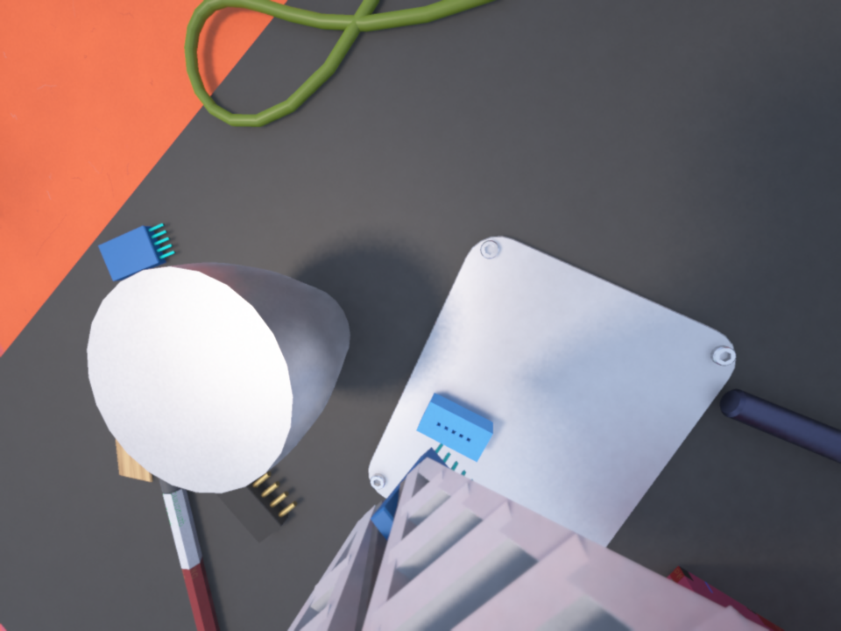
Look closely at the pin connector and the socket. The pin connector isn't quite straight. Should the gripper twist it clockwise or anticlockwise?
anticlockwise
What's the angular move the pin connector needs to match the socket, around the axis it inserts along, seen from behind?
19 degrees counterclockwise
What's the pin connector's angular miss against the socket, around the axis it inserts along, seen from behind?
19 degrees clockwise
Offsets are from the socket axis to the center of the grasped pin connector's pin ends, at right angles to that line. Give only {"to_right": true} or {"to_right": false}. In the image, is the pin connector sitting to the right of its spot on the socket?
{"to_right": true}
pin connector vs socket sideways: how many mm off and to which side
2.2 mm, right
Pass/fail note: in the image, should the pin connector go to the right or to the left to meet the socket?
To the left
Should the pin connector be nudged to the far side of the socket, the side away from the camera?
Yes
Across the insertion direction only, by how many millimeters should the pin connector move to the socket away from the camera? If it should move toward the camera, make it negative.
+8.6 mm
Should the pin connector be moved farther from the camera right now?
Yes
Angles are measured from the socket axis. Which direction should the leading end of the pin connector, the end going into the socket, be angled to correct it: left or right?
left
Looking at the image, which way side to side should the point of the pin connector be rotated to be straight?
Left
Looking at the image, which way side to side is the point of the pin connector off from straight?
Right
